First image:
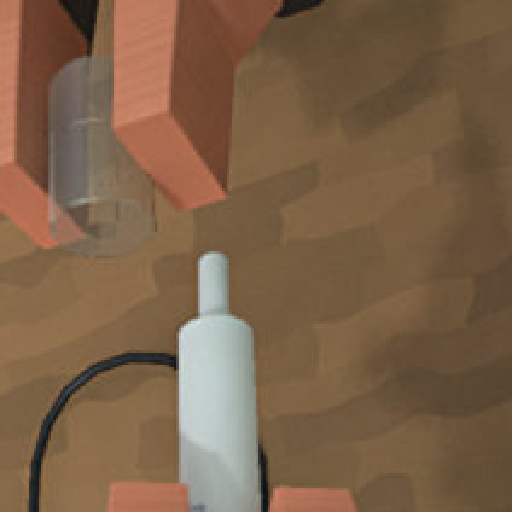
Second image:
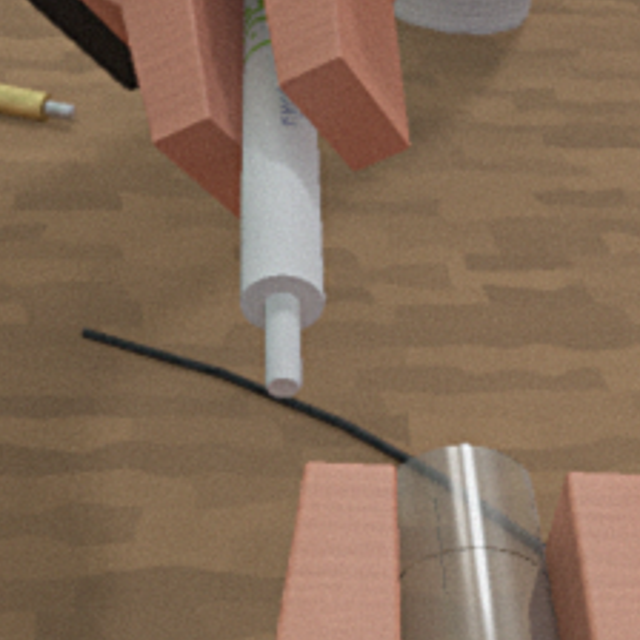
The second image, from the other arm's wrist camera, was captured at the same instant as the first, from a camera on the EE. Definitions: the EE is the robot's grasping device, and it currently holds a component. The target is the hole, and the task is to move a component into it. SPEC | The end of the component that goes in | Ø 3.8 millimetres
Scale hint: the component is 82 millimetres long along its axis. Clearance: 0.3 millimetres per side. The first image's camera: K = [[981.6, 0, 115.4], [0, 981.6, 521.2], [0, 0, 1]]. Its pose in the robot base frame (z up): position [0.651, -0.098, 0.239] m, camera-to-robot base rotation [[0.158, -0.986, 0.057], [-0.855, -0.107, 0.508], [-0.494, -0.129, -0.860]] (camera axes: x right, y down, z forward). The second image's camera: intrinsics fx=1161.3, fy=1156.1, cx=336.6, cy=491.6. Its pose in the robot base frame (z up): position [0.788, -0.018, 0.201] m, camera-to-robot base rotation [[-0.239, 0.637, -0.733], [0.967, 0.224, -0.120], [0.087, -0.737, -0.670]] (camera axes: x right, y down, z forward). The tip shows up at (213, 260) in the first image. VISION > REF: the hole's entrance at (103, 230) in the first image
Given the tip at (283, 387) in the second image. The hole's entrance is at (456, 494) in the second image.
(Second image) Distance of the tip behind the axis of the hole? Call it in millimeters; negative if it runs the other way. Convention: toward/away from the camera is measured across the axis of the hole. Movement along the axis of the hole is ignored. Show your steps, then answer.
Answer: The second image: tip at (283, 387), hole at (456, 494)
The first image: tip at (213, 260), hole at (103, 230)
Let g be the gap along the axis, d the offset away from the second image's camera, and s the offset to the right in the second image
s ≈ -17.1 mm
In the second image it looks 13.3 mm out along the axis: 0.76 g - 0.65 d - 0.06 s = 13.3
In the first image it looks 4.0 mm out along the axis: 0.84 g + 0.51 d + 0.2 s = 4.0
Solving: g = 11.9 mm, d = -5.0 mm
=> -5.0
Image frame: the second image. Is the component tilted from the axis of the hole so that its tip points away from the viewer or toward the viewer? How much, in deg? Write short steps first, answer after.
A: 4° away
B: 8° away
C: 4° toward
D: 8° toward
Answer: Tip at (283, 387)
30 mm back along its center line: (280, 191)
If it were straight, that would be at (285, 217)
The difference has a component of 27.9 px toward the viewer
At about 7.03 px/mm, that's 27.9 / 7.03 = 4.0 mm
Its rear end leans asin(4.0 / 30) = 8° that way, so its tip points away from the viewer
=> B
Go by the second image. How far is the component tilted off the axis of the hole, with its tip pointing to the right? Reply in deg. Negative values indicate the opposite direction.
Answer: 0
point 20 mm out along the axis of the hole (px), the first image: (106, 358)
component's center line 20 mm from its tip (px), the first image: (217, 393)
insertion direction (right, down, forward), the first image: [-0.02, -0.96, 0.29]
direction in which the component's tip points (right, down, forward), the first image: [0.02, -0.91, 0.40]
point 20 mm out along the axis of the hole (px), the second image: (440, 360)
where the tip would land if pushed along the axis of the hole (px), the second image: (282, 471)
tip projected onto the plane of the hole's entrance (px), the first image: (208, 181)
